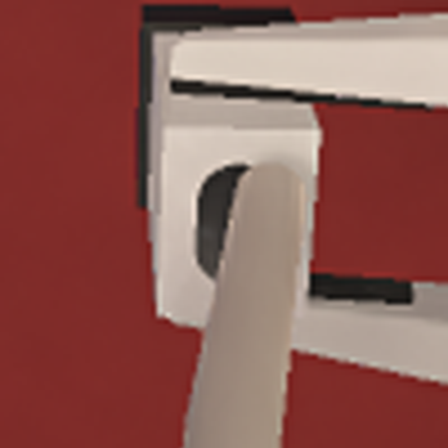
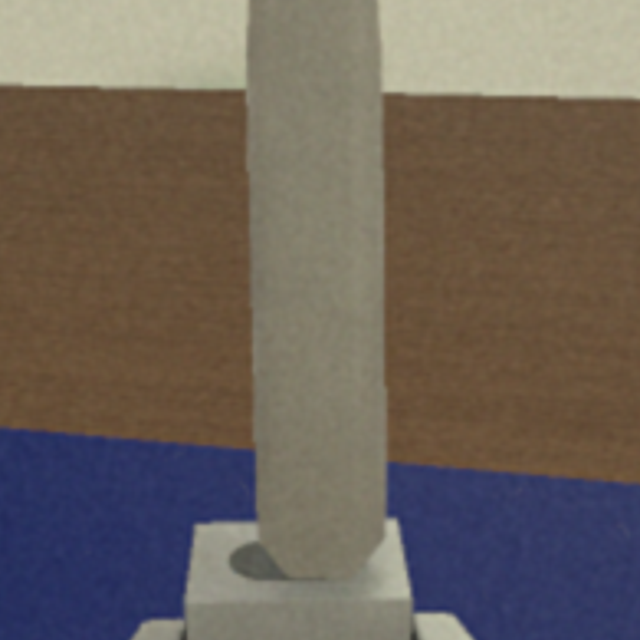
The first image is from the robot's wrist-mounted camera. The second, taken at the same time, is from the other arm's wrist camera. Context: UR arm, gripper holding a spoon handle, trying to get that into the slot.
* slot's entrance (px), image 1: [236, 225]
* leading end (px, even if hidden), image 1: [270, 206]
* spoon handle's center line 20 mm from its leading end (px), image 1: [258, 279]
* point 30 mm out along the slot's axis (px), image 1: [260, 347]
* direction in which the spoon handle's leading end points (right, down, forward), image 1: [0.11, -0.41, 0.91]
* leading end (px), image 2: [322, 571]
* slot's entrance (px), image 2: [297, 558]
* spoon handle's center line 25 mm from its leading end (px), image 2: [318, 341]
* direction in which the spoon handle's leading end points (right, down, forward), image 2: [0.02, 0.99, 0.16]
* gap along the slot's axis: 0.5 mm
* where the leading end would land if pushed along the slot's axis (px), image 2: [322, 575]
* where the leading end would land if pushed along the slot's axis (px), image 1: [270, 204]
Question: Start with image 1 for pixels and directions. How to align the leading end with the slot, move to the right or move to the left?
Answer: left
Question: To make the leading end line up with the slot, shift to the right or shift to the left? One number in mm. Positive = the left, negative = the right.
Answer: 4.3
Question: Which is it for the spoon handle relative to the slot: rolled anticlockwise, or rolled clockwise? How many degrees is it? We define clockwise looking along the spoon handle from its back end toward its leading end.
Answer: 1° clockwise
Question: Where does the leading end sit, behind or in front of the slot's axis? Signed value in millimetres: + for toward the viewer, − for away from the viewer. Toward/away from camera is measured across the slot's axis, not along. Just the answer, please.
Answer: 1.6
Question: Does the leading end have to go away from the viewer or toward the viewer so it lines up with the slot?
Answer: away
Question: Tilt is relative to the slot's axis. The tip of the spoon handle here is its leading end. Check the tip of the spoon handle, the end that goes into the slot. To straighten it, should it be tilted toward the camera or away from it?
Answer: Toward the camera
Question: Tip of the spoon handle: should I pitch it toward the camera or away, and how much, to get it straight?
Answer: Toward, 3°
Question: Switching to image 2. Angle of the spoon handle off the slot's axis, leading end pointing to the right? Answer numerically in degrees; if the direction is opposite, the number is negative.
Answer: 0
